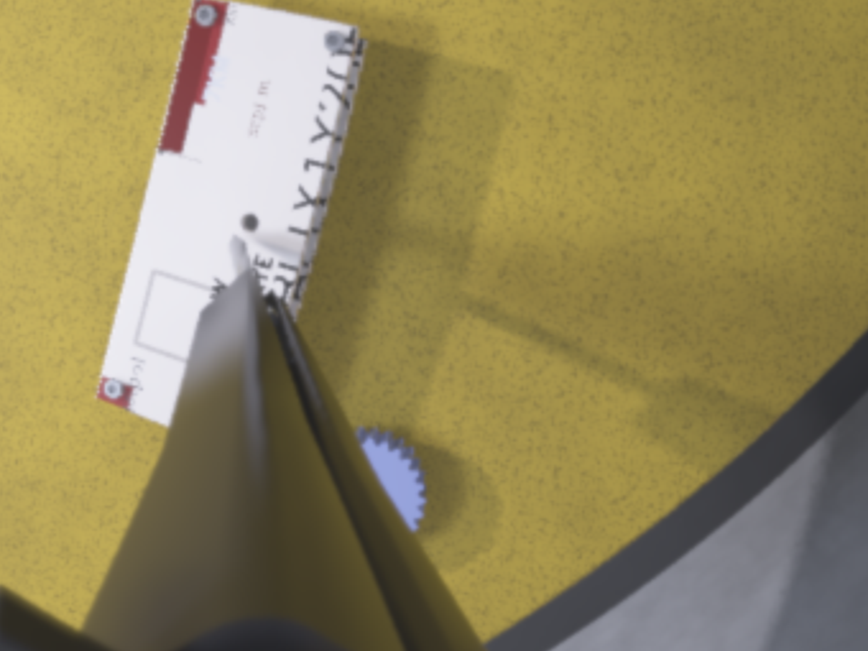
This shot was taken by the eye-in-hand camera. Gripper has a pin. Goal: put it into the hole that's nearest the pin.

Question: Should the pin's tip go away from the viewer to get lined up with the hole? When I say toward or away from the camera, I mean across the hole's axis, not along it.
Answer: No

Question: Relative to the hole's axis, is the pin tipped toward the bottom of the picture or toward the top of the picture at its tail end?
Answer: Down

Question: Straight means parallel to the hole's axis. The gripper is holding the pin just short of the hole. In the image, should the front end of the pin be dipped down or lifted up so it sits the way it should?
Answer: down

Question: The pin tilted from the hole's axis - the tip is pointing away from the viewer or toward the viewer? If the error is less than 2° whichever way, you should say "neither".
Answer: Away

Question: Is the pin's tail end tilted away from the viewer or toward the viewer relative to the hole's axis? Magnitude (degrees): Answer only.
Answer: 19° toward

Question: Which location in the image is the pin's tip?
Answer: (234, 235)

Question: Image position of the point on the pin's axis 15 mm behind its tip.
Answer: (240, 258)

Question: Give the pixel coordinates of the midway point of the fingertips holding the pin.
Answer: (241, 303)

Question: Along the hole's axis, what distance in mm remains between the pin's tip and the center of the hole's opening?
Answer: Hard to tell when looking along the axis: about 0 to 6 mm. A side view would settle it.

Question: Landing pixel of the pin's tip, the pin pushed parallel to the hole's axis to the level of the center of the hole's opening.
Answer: (237, 234)

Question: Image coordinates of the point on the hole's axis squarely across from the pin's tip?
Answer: (247, 222)

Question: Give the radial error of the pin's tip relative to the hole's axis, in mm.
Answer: 5.1
